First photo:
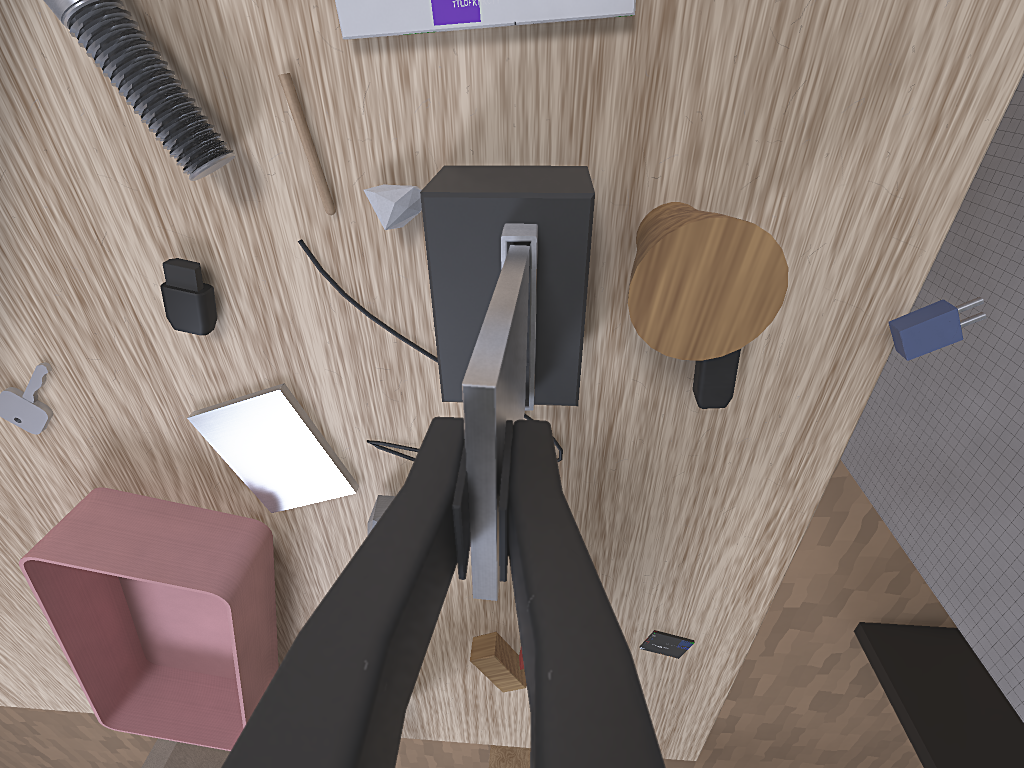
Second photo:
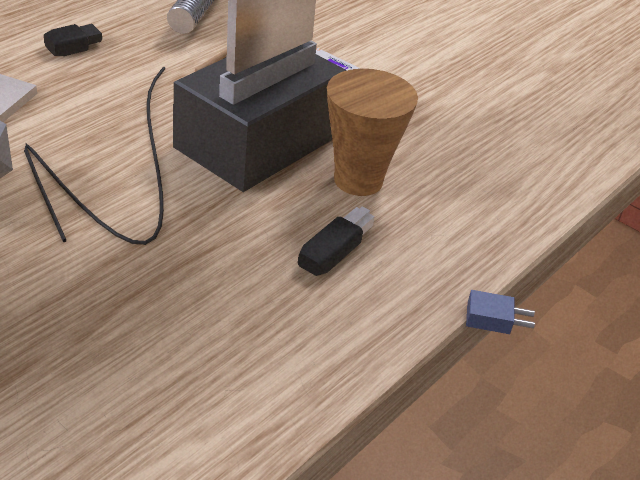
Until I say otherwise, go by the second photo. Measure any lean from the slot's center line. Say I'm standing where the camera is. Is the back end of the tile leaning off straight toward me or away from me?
Away

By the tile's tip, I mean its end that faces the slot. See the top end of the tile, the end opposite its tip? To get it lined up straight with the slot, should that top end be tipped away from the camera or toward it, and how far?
Toward the camera, 2 degrees.
